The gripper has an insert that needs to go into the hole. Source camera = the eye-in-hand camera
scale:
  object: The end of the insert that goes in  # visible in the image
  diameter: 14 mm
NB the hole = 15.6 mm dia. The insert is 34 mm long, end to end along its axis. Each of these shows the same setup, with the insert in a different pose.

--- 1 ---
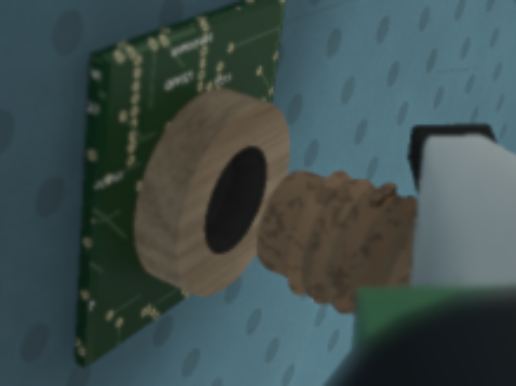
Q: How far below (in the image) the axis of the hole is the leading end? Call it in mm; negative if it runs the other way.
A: 0.0
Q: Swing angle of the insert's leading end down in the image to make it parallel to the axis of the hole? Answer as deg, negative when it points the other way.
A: 0
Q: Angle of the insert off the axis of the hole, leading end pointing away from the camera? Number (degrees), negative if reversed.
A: 0
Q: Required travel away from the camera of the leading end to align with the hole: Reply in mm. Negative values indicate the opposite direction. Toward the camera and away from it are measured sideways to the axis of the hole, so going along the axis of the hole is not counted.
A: 0.0
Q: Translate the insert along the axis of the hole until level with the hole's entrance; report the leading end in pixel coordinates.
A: [236, 200]
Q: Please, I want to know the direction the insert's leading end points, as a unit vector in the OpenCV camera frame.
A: [-0.82, -0.32, 0.47]

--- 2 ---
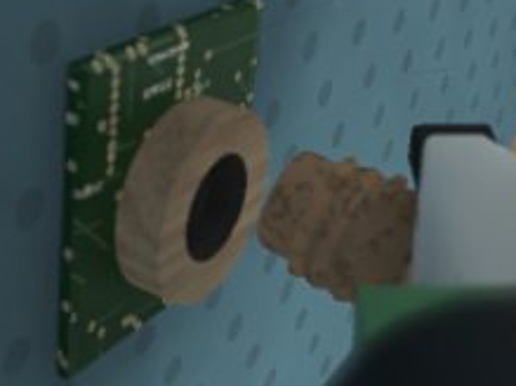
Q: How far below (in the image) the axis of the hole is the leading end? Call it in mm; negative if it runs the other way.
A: -4.3
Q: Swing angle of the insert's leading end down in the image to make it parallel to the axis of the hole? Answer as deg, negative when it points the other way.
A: 7
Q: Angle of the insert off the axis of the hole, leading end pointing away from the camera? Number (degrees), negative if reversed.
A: -5
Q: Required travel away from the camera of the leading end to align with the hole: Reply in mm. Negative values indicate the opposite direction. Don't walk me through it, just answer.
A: 1.3
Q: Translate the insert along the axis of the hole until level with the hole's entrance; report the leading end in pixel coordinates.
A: [224, 176]
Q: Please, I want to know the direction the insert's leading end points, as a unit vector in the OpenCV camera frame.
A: [-0.83, -0.43, 0.36]

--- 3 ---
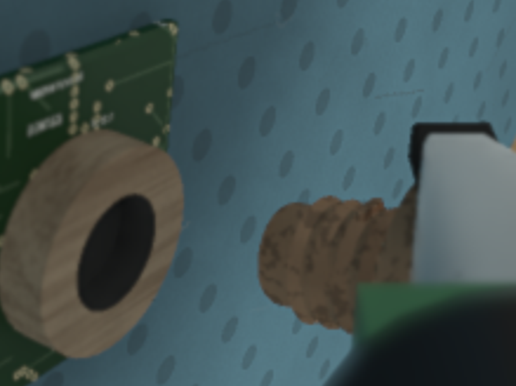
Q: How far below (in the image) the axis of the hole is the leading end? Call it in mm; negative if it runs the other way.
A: -8.5
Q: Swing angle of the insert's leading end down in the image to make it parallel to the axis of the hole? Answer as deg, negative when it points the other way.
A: -9
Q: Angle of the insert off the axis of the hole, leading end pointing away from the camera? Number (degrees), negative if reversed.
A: 9
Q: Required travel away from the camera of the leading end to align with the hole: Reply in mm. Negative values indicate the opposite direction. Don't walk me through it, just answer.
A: -19.9
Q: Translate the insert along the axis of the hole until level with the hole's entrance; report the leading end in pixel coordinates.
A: [211, 222]
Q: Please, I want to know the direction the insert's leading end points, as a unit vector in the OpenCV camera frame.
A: [-0.80, -0.13, 0.58]

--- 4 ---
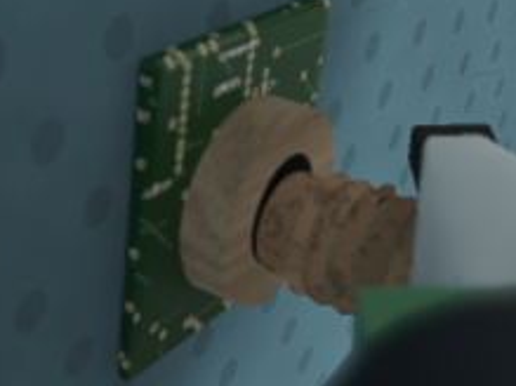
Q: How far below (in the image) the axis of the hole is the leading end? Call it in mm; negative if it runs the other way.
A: 1.3
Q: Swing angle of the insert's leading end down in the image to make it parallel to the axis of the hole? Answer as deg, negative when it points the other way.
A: 0
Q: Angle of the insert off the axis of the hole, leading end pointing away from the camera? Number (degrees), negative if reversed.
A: 1
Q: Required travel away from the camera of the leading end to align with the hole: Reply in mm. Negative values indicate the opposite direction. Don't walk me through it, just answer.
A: -0.9
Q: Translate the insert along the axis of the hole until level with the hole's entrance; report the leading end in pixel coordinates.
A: [281, 219]
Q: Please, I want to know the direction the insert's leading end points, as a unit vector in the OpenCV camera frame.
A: [-0.82, -0.31, 0.49]

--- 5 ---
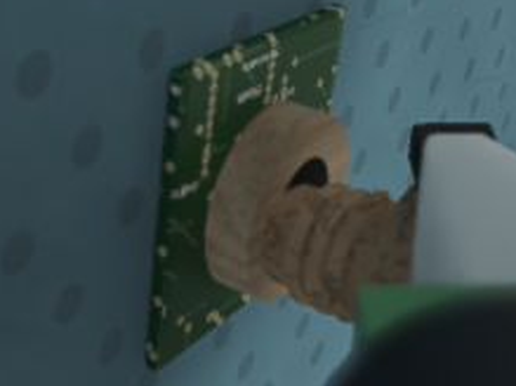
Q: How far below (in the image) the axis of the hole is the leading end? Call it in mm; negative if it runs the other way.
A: 3.5
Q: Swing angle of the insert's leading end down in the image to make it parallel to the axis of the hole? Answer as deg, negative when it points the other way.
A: -2
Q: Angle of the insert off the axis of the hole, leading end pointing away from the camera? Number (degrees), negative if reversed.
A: 12
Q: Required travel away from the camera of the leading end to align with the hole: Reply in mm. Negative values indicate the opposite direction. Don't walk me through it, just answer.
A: 3.7
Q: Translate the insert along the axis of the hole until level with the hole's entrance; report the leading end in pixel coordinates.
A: [281, 229]
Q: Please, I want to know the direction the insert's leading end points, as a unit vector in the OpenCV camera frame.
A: [-0.73, -0.24, 0.64]

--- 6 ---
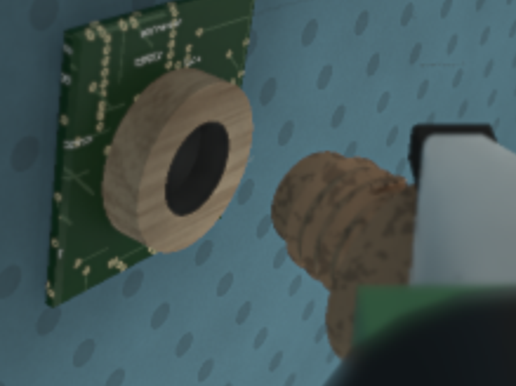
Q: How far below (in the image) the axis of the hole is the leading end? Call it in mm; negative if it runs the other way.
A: -3.4
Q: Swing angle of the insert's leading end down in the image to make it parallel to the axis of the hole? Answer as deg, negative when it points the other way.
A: 9
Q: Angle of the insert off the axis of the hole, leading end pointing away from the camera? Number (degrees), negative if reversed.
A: 15
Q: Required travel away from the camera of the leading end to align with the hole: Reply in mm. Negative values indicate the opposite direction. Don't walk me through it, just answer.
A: 5.3
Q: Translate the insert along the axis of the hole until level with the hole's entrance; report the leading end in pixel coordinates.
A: [191, 140]
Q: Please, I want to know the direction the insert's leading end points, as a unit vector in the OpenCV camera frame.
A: [-0.56, -0.45, 0.69]
